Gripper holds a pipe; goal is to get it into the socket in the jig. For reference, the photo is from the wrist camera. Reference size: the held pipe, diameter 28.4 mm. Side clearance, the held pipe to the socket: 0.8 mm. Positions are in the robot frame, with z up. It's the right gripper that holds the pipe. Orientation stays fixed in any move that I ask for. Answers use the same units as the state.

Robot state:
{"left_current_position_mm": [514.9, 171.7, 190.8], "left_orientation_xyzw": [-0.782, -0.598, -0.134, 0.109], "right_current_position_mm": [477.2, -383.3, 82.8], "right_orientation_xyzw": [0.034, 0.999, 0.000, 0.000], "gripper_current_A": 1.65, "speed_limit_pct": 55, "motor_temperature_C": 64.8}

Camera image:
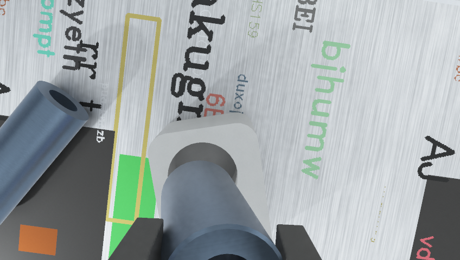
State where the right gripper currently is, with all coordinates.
[477.2, -383.3, 82.8]
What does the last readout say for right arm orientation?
[0.034, 0.999, 0.000, 0.000]
